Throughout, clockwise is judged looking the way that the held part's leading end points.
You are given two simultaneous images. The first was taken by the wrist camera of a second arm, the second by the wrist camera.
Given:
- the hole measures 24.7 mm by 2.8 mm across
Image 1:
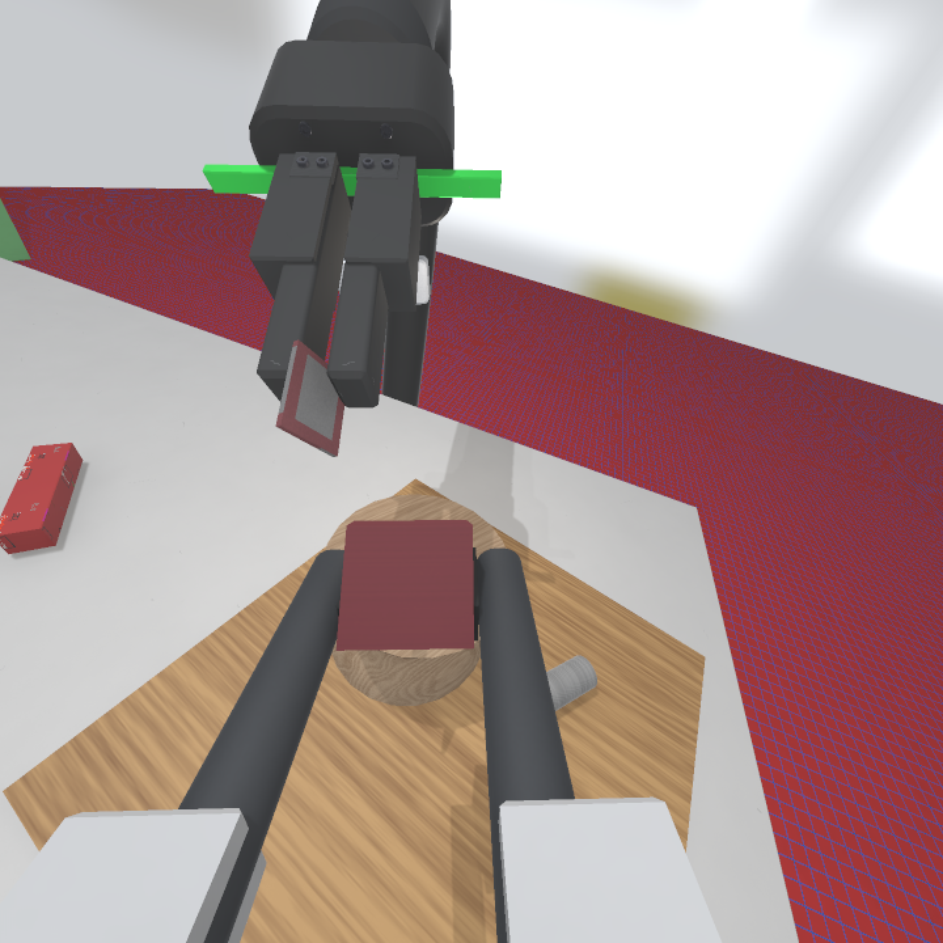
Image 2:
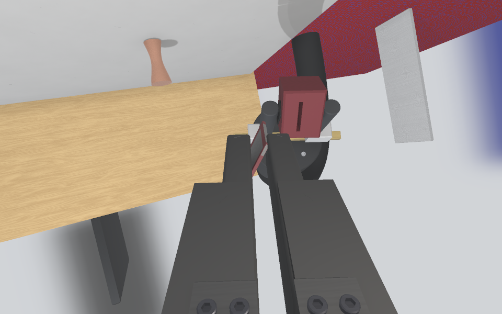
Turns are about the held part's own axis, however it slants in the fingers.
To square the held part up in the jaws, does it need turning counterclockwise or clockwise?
Counterclockwise
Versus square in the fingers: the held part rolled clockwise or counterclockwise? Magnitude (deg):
Clockwise, 24°
